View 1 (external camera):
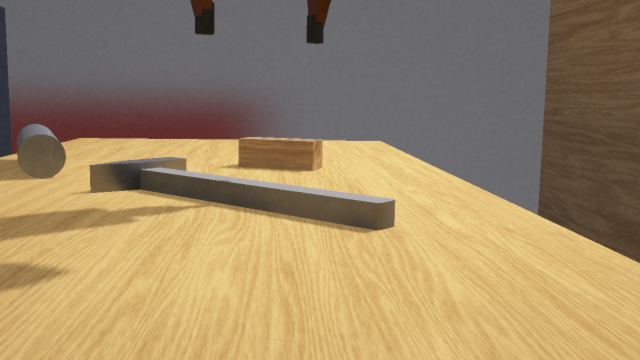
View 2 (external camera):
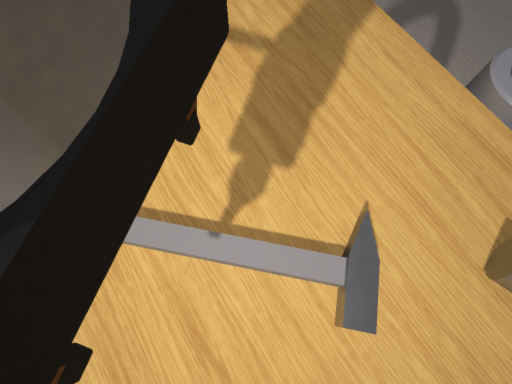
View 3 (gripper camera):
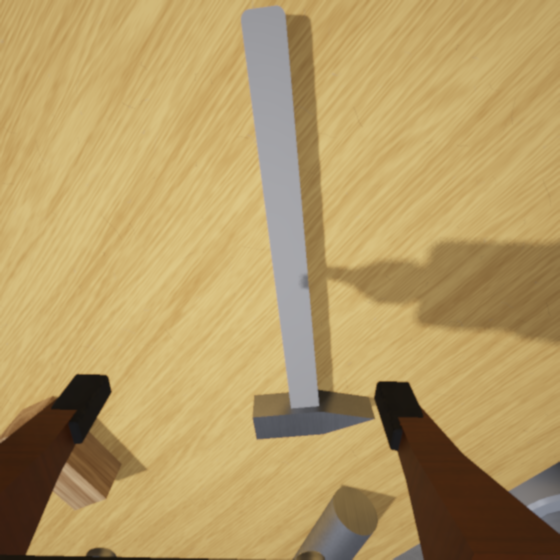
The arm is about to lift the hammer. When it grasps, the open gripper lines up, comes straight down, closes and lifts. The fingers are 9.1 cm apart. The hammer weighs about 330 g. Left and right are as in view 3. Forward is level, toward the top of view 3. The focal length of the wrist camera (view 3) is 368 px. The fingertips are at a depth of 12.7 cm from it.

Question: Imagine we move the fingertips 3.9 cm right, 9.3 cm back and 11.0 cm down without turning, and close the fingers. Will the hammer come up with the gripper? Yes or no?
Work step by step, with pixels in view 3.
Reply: Open fingertips: (253, 380) and (378, 383)
Their height above the table: 1.2 cm
Way in: clear.
The fingers overlap it by 0.5 cm from their tips.
Width at the pads: 2.0 cm
Once gripped, the pads press on it head-on.
Weight: about 330 g
Center of mass: (300, 392), 1.1 cm horizontally from the middle of where it's gripped
The pads can hold that.
Answer: Yes

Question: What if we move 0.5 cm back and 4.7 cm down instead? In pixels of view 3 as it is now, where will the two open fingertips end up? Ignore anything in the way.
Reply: (154, 323) and (350, 328)

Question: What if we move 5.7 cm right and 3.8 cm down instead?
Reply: (277, 324) and (483, 329)

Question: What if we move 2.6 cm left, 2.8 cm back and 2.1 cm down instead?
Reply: (84, 401) and (296, 406)

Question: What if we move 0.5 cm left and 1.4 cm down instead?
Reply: (112, 358) and (353, 364)
